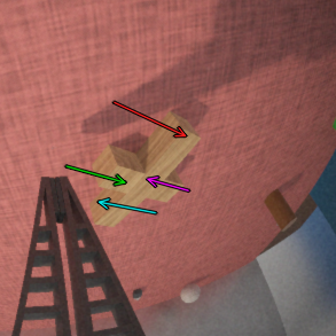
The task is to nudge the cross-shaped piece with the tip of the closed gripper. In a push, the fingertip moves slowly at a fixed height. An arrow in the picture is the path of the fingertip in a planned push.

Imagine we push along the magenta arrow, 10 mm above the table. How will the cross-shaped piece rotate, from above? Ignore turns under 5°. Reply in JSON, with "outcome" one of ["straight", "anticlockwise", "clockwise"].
{"outcome": "straight"}
